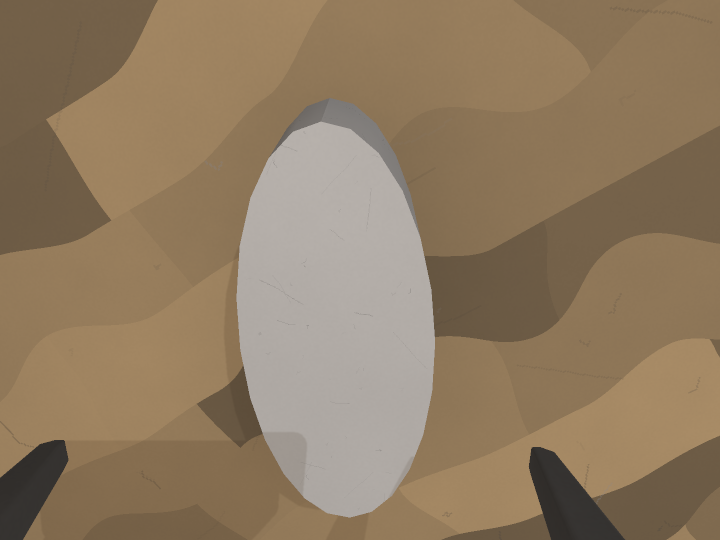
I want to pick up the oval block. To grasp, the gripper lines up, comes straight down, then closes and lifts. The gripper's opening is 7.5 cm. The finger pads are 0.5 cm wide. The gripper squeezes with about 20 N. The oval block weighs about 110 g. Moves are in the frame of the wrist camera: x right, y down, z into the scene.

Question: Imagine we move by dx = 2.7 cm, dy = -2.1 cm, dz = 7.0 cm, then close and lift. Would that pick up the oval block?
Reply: No

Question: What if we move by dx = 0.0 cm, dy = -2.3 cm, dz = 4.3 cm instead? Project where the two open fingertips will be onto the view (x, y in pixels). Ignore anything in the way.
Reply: (151, 296) and (479, 301)

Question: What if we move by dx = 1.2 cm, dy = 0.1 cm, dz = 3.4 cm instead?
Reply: (192, 412) and (541, 418)

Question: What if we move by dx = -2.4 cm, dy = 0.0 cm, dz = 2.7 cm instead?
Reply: (8, 413) and (375, 418)

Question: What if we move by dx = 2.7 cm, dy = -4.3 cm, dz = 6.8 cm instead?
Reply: (283, 218) and (563, 222)

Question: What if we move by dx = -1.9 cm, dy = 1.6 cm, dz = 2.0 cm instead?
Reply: (14, 504) and (403, 510)

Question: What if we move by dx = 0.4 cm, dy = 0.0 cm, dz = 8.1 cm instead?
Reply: (210, 371) and (470, 375)
